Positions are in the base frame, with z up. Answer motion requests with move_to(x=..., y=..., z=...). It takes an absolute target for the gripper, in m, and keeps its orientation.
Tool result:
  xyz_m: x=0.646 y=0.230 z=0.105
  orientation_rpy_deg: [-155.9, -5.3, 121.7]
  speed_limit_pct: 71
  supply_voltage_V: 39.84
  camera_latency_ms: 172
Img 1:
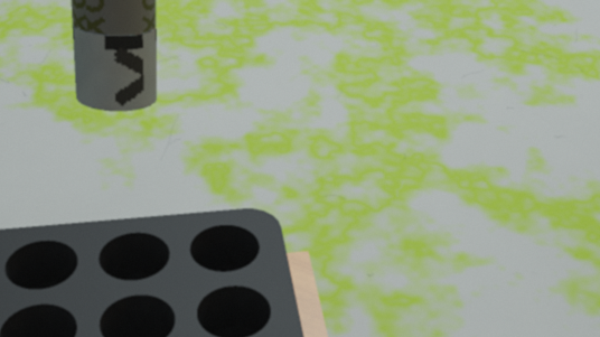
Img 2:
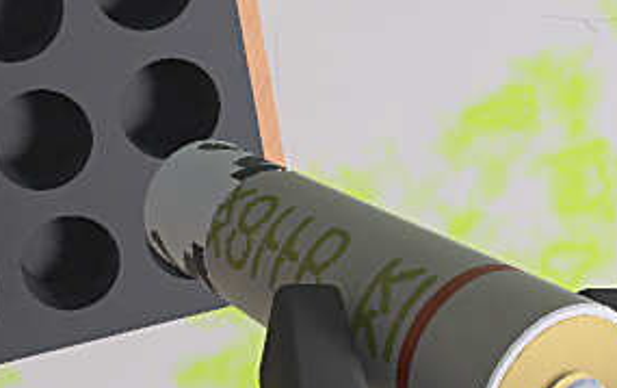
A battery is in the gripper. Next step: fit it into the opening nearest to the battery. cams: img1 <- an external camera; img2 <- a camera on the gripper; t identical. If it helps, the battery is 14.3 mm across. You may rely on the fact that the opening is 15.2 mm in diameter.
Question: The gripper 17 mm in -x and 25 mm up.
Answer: move_to(x=0.629, y=0.230, z=0.130)
